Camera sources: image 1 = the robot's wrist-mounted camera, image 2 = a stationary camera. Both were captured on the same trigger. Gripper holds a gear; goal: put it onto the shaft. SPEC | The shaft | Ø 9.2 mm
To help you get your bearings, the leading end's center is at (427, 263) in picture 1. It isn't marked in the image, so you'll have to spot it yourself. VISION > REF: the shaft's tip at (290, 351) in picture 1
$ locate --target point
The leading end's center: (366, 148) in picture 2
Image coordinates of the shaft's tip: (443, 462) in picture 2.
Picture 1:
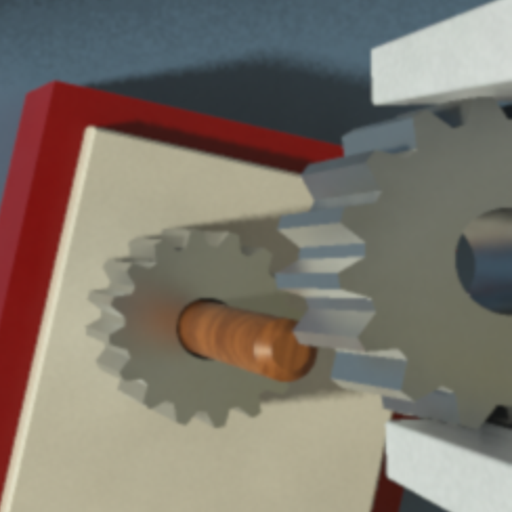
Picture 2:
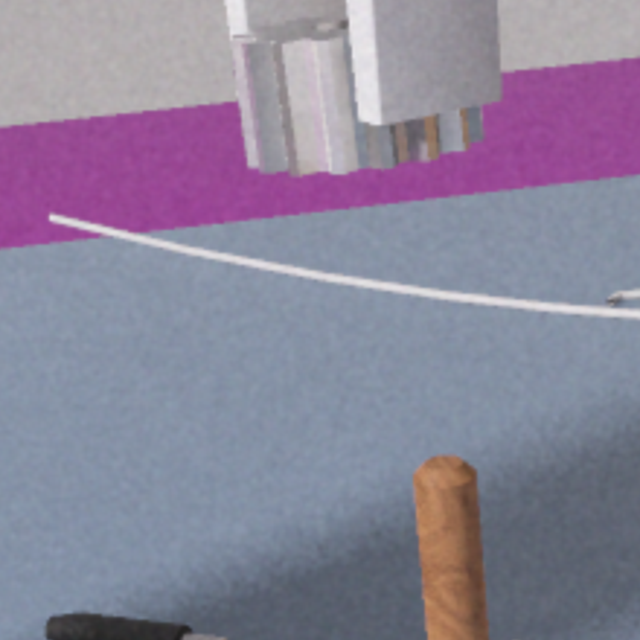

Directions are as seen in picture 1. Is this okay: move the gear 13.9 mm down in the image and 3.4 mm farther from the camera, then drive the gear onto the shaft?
No. Tilt the gear's tail end 2.9 deg down in the image, pivoting on its leading end. Then make that move, and guide it straight on.
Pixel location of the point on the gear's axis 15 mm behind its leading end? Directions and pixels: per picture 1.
(495, 262)
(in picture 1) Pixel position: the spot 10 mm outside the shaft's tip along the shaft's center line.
(317, 359)
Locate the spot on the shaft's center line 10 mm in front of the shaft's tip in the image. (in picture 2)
(438, 397)
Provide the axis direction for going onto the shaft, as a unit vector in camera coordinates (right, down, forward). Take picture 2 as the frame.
[0.08, 0.94, 0.33]
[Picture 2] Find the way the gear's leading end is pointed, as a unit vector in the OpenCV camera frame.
[0.12, 0.95, 0.29]
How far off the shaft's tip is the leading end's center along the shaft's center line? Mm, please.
43.8 mm
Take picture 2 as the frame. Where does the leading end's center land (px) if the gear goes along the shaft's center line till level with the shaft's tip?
(393, 434)
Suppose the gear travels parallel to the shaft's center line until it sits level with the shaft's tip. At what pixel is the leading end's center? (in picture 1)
(282, 252)
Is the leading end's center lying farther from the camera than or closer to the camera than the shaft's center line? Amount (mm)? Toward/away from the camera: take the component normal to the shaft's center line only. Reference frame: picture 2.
farther, 12.4 mm
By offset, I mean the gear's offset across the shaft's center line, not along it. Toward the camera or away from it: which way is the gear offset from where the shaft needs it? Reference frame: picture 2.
Away
